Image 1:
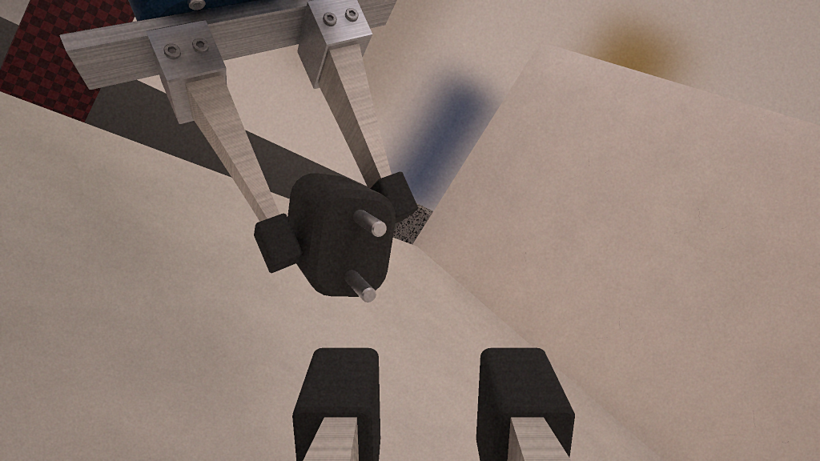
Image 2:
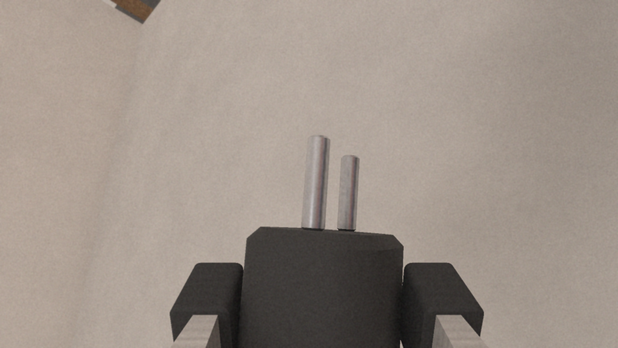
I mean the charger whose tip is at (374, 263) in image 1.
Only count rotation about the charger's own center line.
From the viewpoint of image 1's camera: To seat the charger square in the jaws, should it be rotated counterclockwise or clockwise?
Counterclockwise
